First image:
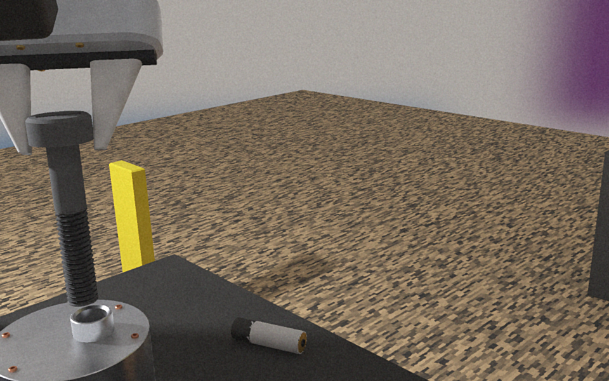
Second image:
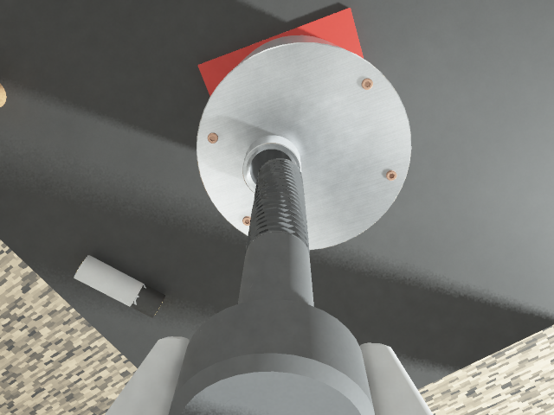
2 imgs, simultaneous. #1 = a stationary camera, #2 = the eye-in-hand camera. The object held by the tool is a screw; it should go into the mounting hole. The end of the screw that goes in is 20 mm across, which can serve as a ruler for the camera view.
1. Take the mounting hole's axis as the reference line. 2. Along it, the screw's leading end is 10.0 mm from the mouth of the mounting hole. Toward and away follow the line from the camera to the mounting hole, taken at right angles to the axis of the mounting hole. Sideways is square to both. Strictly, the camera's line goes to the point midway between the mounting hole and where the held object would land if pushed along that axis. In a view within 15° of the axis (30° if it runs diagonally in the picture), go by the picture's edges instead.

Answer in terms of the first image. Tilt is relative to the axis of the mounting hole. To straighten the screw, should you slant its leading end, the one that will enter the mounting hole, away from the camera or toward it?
away
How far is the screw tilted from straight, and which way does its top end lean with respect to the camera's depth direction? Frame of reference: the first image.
3.0 degrees, top end away from the camera
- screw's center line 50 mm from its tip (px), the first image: [73, 228]
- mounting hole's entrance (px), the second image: [271, 171]
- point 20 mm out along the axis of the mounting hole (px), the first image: [87, 286]
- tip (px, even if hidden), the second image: [279, 178]
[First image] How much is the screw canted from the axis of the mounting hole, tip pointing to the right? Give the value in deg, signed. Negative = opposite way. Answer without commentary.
-0.8
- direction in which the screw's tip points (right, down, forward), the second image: [0.02, -0.44, 0.90]
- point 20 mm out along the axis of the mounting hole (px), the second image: [270, 187]
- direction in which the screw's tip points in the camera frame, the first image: [0.03, 0.96, 0.27]
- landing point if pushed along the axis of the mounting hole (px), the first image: [85, 314]
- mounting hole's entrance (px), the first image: [91, 313]
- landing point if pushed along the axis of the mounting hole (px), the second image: [280, 171]
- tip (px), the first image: [83, 300]
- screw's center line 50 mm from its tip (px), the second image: [278, 236]
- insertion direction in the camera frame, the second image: [0.02, -0.39, 0.92]
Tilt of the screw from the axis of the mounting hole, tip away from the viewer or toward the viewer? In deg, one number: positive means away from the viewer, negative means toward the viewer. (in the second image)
-3.1
